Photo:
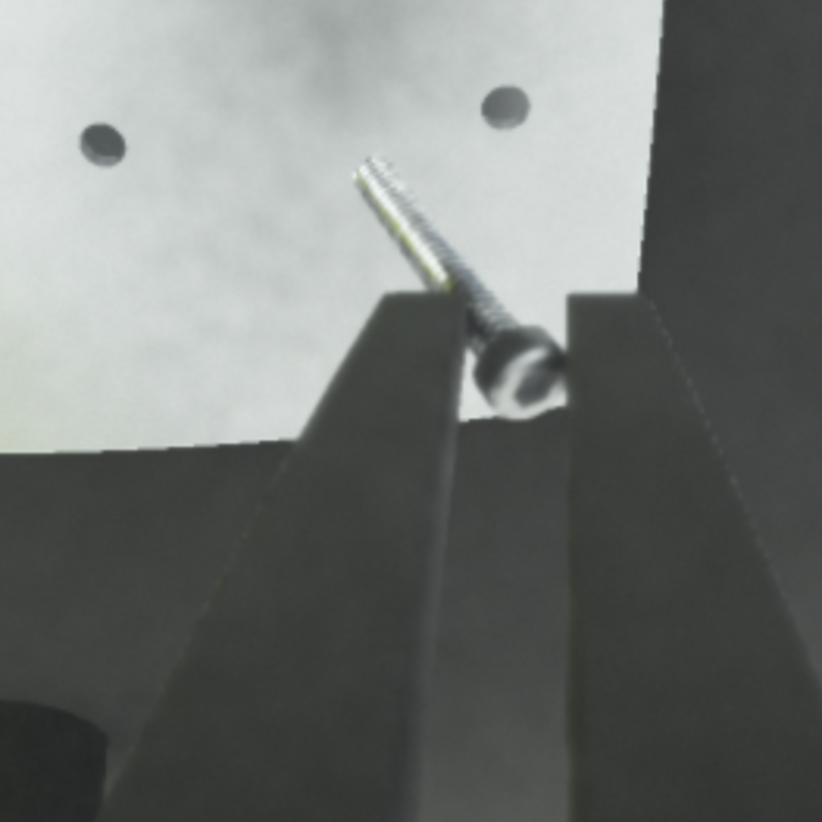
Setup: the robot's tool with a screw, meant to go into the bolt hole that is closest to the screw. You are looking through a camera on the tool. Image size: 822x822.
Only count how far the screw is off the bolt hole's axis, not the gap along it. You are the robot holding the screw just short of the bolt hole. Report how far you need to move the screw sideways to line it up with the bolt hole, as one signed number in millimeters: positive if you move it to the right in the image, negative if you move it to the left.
+17.3 mm
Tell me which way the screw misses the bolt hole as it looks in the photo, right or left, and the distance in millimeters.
Left, 17.3 millimeters
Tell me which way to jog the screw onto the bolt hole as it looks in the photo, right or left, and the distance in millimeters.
Right, 17.3 millimeters
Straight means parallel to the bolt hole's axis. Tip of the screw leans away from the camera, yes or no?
No
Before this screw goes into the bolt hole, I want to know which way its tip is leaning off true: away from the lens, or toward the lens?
Toward the lens
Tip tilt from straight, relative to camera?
3° toward the camera.
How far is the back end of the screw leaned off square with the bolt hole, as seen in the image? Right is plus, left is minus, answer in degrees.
17°
